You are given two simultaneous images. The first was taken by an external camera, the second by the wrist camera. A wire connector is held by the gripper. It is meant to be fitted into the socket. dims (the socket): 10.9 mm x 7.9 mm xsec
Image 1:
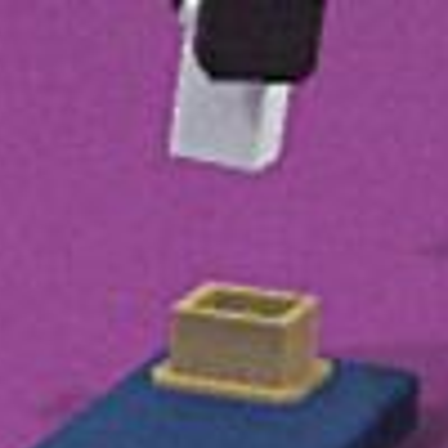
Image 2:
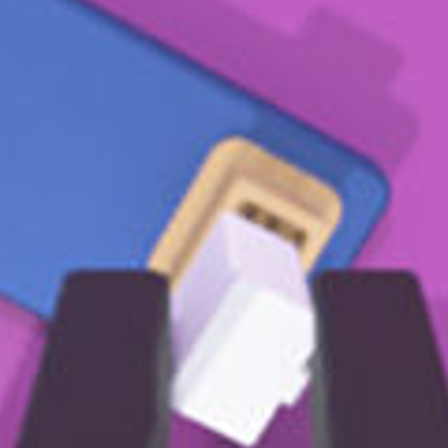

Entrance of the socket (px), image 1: [246, 303]
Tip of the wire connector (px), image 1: [223, 157]
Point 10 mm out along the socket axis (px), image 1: [251, 219]
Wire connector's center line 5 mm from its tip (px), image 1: [229, 114]
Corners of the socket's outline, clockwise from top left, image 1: [188, 306], [214, 287], [304, 299], [278, 319]
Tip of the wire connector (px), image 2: [232, 277]
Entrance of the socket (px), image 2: [249, 262]
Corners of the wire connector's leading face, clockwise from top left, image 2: [224, 208], [299, 247], [239, 344], [164, 307]
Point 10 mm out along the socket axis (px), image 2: [257, 293]
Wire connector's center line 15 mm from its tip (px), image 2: [243, 350]
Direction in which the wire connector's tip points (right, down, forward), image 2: [-0.06, -0.38, 0.92]
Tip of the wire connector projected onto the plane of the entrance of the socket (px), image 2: [221, 221]
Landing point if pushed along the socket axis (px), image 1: [213, 312]
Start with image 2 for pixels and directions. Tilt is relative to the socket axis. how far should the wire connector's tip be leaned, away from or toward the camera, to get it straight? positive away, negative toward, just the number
+5°
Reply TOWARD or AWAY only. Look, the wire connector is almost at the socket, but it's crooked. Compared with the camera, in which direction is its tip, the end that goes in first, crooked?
TOWARD
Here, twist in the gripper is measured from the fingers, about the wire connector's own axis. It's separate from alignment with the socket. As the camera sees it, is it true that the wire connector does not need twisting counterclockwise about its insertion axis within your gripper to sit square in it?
No
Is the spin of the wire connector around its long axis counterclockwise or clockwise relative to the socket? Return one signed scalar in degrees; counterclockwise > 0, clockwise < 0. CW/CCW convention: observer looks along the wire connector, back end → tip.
0
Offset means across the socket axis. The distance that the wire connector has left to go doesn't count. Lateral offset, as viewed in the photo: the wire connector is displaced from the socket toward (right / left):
Left
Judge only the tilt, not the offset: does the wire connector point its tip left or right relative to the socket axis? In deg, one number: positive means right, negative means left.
1
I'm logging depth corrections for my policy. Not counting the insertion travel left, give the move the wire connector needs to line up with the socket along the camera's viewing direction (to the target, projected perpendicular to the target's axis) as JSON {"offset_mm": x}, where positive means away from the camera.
{"offset_mm": 4.7}
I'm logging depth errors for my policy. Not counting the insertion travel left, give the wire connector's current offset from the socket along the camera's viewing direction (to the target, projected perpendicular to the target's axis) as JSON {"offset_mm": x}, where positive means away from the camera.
{"offset_mm": -4.7}
